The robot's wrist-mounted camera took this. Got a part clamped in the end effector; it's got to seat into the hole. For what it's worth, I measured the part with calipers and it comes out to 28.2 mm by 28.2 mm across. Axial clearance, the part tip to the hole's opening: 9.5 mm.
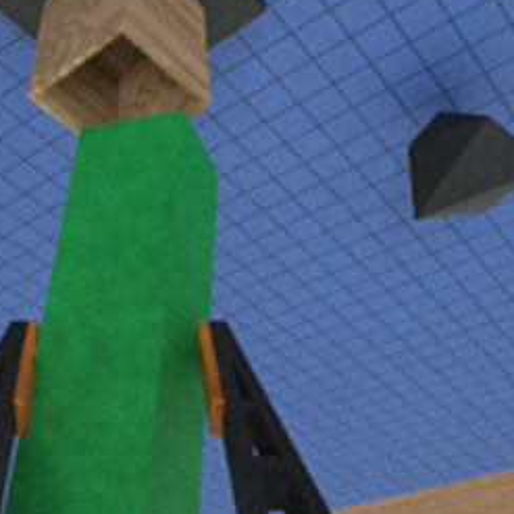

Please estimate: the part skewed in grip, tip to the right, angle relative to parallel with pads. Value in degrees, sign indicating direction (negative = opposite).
7

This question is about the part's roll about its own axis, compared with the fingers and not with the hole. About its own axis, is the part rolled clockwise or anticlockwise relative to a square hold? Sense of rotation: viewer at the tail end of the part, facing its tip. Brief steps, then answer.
Across its tip, its midline runs from (102, 159) to (202, 143)
Square in the fingers, that would run from (97, 146) to (204, 157)
So it's rolled about 23° anticlockwise
Answer: Anticlockwise

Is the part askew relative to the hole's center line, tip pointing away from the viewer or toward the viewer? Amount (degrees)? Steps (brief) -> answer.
If it were straight, the part would be seen about 45° from end-on
It's seen about 53° from end-on
Its tail end leans 53 - 45 = 8° away from the viewer, so its tip points toward the viewer
Answer: Toward, 8°

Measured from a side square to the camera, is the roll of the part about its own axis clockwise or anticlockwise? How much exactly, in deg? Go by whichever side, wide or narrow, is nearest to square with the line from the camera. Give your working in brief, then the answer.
Across its tip, its midline runs from (102, 159) to (202, 143)
Square to the camera, that would run from (97, 145) to (204, 158)
So it's rolled about 26° anticlockwise
Answer: Anticlockwise, 26°

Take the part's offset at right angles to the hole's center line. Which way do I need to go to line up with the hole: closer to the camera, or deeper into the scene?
Closer to the camera.

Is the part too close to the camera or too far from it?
Too far

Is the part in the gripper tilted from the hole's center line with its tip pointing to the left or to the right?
Right

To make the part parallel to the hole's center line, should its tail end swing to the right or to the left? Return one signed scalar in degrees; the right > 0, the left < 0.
5

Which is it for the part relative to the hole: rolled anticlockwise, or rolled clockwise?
Clockwise

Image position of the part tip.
(150, 152)

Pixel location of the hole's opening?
(119, 100)

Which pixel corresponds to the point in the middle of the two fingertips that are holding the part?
(118, 336)

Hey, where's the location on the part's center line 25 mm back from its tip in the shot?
(140, 233)

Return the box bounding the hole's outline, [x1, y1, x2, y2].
[39, 35, 198, 156]

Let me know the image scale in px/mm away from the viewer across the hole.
2.9

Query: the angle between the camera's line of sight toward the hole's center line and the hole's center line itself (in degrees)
41°

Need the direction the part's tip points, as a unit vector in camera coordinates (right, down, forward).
[0.12, -0.80, 0.58]

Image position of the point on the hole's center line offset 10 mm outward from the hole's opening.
(117, 126)

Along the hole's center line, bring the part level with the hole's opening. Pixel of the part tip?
(151, 127)

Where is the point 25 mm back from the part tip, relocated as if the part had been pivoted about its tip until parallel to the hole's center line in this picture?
(150, 225)

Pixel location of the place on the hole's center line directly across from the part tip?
(117, 125)

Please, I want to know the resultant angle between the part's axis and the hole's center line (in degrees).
9°
